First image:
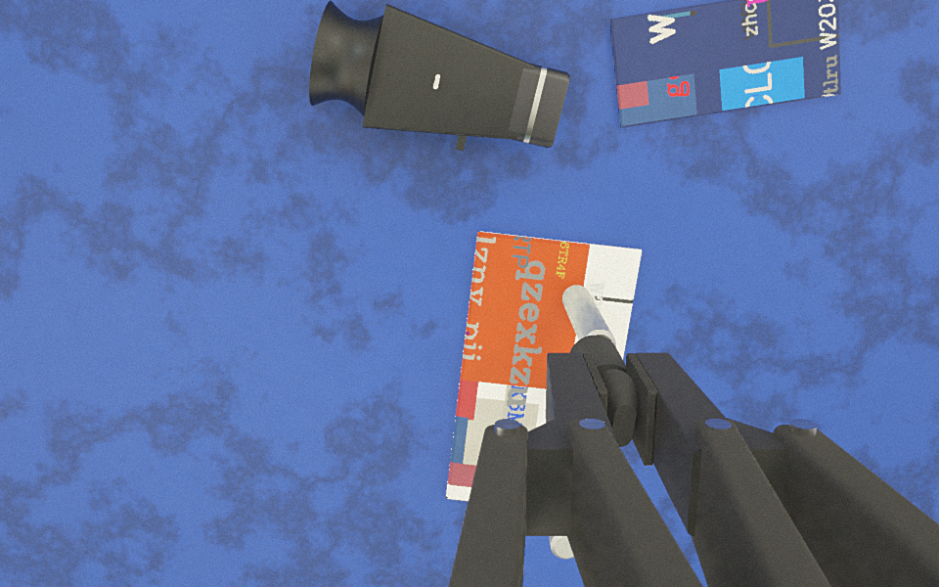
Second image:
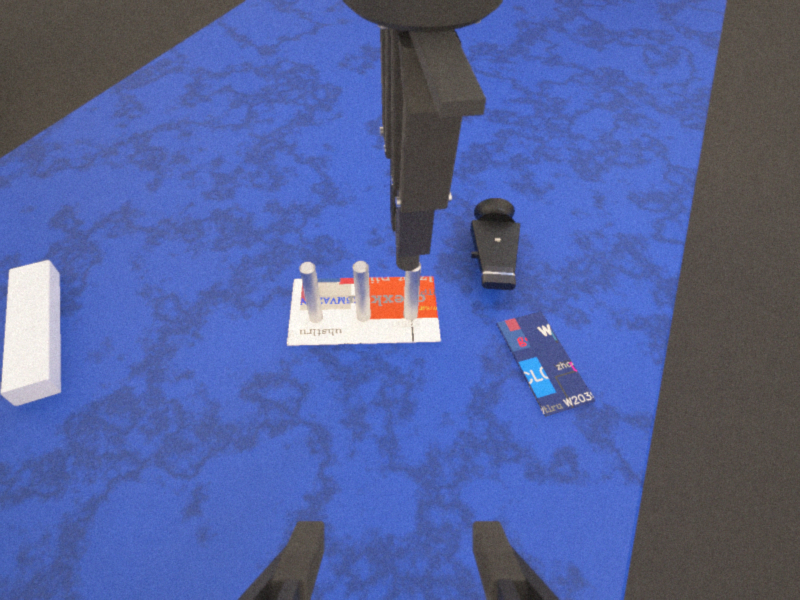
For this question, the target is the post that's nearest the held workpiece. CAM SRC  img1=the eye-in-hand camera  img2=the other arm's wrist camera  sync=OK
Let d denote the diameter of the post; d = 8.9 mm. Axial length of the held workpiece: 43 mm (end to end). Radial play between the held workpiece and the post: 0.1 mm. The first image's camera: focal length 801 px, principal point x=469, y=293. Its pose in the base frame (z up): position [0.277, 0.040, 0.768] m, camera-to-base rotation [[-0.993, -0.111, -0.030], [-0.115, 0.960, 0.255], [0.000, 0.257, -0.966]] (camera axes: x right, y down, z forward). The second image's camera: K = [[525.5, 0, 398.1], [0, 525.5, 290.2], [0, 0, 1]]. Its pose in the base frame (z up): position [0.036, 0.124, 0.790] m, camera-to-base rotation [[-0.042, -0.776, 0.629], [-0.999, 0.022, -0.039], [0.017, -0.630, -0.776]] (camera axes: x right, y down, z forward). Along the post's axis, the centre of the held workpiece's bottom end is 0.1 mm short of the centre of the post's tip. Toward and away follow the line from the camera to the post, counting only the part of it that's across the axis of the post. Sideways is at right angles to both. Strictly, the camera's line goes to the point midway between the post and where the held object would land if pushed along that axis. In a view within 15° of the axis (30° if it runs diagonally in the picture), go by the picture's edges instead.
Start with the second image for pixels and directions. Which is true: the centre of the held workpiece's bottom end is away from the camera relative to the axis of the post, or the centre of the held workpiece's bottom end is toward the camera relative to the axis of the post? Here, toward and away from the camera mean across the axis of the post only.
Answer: Away
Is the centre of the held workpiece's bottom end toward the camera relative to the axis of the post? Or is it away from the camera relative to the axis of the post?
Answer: Away
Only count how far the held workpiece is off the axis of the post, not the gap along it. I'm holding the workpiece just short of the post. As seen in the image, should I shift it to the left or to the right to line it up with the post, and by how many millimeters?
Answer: To the right, 3.5 mm
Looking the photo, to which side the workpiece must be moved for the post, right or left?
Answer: Right
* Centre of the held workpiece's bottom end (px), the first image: x=593, y=358
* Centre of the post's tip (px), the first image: x=599, y=346
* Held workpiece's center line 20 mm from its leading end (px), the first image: x=605, y=386
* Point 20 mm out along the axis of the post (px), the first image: x=613, y=373
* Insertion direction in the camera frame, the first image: [0.00, -0.26, 0.97]
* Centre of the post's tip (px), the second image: x=413, y=264
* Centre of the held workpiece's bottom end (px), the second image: x=407, y=262
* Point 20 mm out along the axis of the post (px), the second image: x=414, y=239
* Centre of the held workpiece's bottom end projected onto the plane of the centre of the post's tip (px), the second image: x=407, y=262
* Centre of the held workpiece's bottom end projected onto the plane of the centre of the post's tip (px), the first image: x=593, y=358
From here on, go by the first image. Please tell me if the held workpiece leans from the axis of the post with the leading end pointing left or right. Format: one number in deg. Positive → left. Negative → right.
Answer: 0
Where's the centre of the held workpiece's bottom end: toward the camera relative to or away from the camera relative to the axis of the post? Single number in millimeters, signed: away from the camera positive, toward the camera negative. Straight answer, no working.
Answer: 2.2
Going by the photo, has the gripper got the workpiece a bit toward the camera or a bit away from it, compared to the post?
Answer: A bit away from the camera, 2.2 mm.
